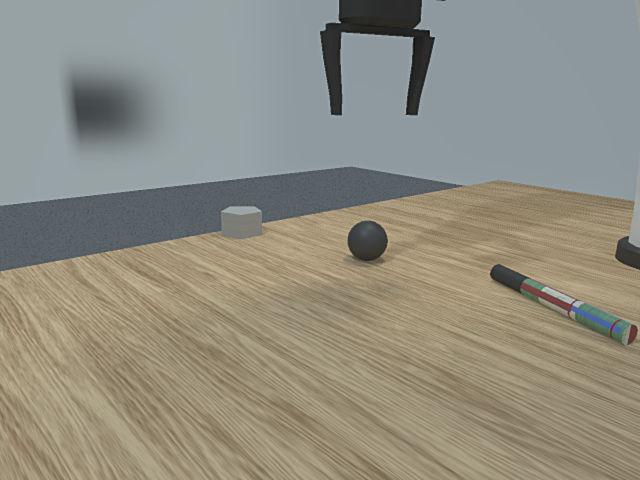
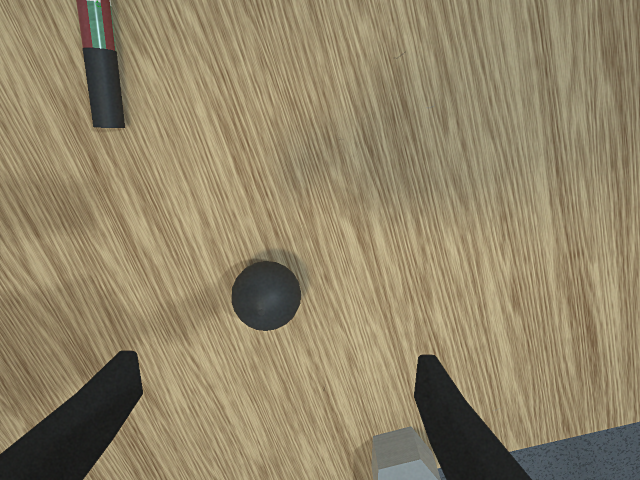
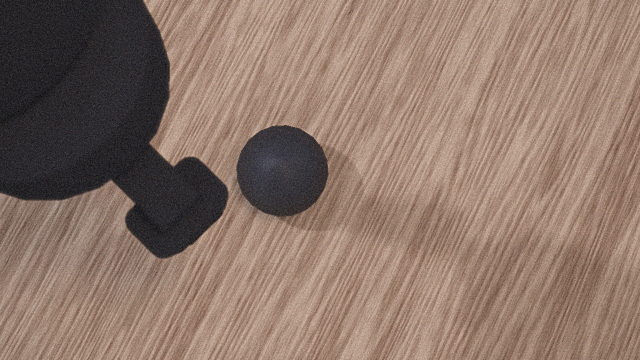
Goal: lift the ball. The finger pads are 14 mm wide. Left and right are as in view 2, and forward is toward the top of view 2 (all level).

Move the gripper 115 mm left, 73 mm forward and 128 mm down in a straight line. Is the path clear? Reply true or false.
true
